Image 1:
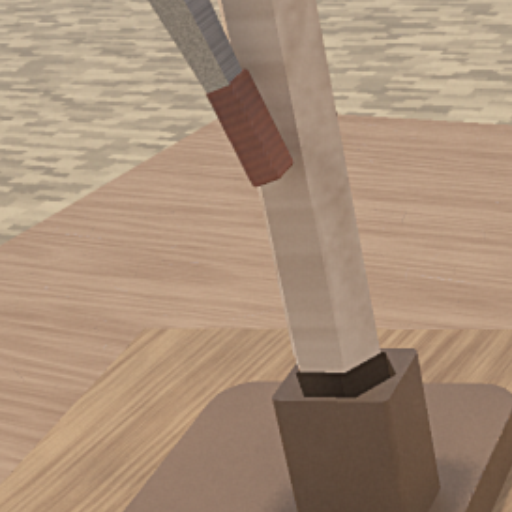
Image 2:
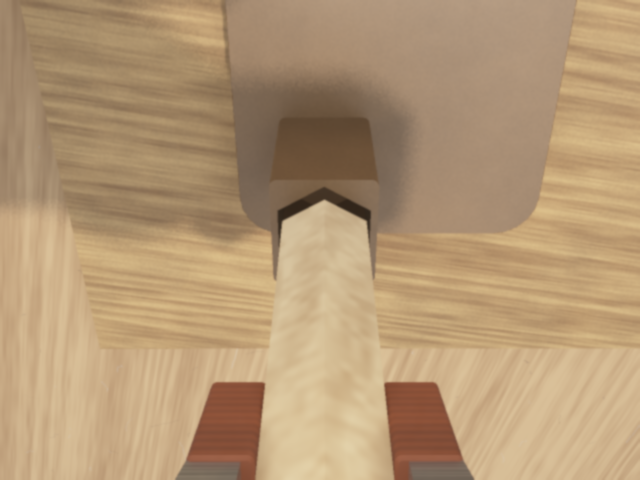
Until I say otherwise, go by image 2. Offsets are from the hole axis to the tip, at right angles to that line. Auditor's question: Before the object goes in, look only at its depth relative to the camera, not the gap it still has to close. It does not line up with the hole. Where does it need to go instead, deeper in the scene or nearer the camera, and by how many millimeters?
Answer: Deeper in the scene, 1.3 mm
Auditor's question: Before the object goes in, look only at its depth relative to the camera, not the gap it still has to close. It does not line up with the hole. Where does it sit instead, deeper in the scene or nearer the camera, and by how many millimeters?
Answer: Nearer the camera, 1.3 mm
